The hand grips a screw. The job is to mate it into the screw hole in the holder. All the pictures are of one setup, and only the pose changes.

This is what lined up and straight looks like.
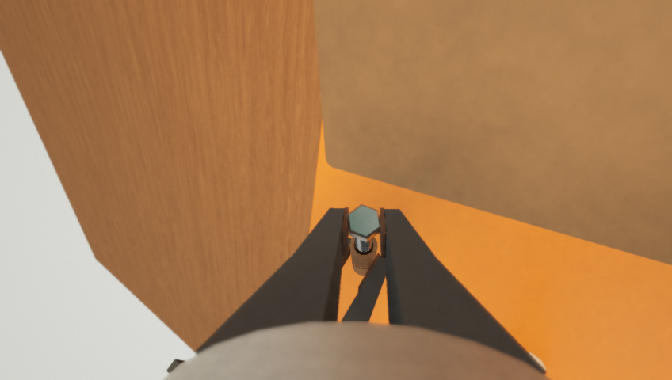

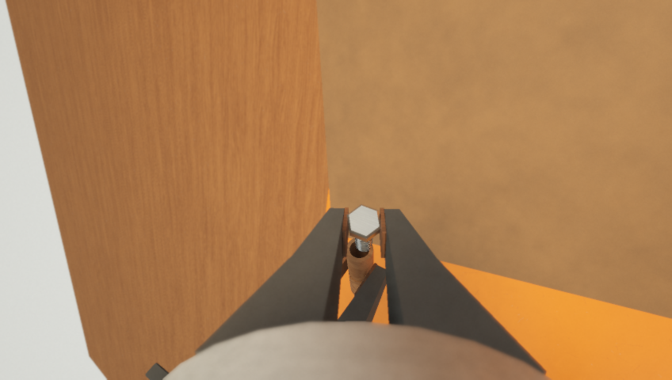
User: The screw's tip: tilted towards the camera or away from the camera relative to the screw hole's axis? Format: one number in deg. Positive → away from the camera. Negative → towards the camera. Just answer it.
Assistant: 15.2
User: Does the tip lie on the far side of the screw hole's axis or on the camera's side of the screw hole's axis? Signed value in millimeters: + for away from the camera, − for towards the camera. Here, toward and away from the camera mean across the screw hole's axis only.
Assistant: 1.5
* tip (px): (363, 244)
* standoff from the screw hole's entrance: 1.9 mm

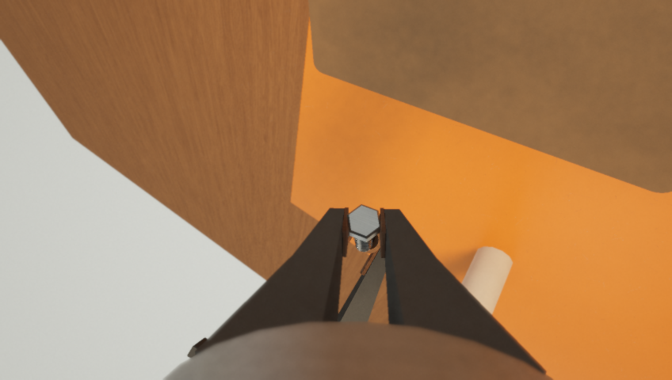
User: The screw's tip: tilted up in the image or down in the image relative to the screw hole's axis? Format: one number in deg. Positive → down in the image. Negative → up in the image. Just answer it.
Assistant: 19.9
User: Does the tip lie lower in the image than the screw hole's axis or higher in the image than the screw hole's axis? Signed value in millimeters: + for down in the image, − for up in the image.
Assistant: 2.0
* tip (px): (363, 244)
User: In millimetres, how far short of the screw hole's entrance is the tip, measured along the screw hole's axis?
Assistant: Unclear when looking along the axis: probably 0 to 8 mm. A side view would help.

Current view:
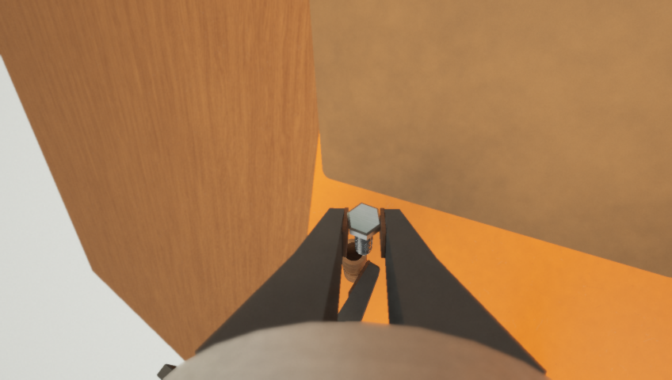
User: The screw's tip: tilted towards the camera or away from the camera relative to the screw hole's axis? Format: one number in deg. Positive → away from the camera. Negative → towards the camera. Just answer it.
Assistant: -2.5
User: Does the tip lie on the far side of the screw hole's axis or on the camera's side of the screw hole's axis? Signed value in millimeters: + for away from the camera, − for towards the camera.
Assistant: -0.1
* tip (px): (363, 247)
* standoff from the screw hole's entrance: 6.4 mm

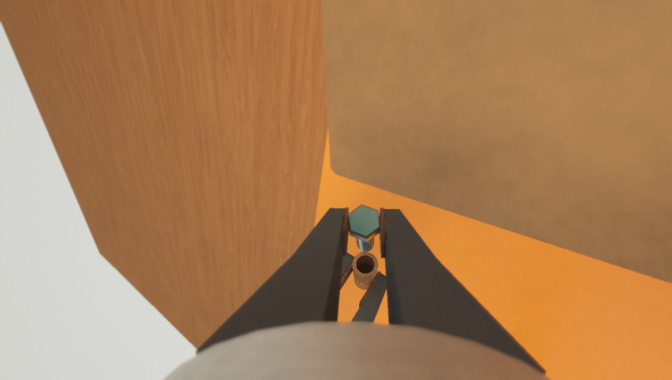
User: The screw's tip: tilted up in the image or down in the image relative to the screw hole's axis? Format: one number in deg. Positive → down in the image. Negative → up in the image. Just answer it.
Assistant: 0.1
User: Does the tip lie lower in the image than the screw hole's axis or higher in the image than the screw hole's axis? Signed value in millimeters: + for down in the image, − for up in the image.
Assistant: -5.4
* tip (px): (365, 244)
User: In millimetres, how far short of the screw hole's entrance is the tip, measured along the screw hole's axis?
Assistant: Unclear when looking along the axis: probably 5 to 25 mm. A side view would help.

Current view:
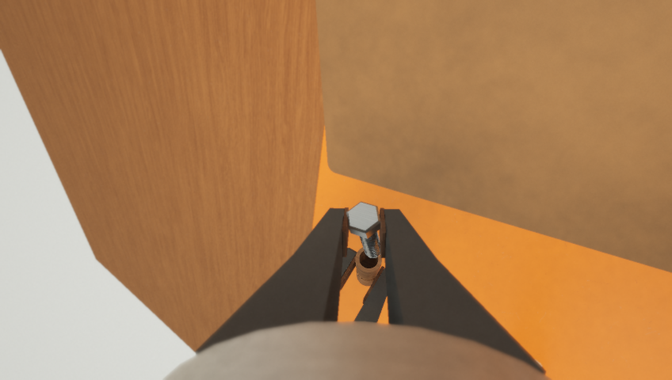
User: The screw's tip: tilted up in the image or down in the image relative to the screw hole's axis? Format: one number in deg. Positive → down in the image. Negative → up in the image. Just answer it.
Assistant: 8.7
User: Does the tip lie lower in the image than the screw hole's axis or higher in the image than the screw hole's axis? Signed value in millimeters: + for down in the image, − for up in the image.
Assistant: -0.9
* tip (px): (373, 250)
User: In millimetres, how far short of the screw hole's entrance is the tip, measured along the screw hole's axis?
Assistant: Unclear when looking along the axis: probably 0 to 19 mm. A side view would help.

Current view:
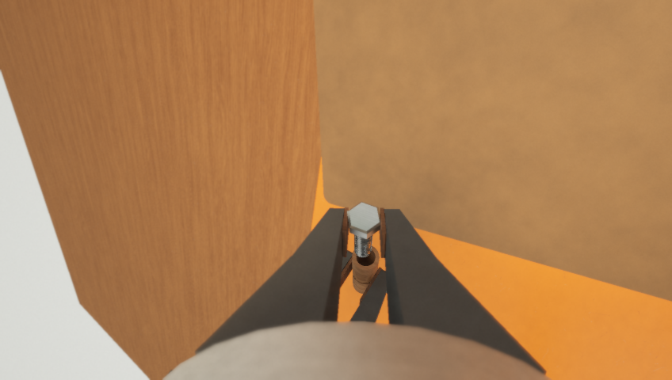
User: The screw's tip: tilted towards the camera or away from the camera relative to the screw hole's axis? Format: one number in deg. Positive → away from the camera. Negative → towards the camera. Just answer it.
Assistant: 0.0
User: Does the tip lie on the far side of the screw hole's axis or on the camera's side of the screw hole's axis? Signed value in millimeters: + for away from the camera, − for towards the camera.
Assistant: 0.3
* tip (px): (362, 249)
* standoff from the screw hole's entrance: 7.8 mm

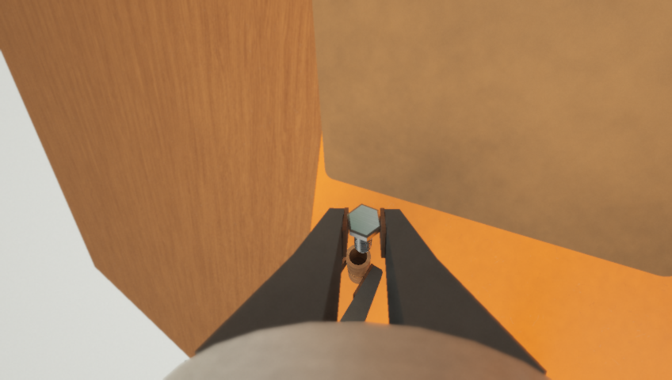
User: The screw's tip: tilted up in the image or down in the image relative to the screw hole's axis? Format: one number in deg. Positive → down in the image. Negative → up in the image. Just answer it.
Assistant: 0.0
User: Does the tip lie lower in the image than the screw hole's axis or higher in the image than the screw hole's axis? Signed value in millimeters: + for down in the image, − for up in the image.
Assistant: 0.3
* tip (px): (362, 245)
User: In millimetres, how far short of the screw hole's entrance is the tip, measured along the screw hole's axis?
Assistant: Unclear when looking along the axis: probably 7 to 28 mm. A side view would help.
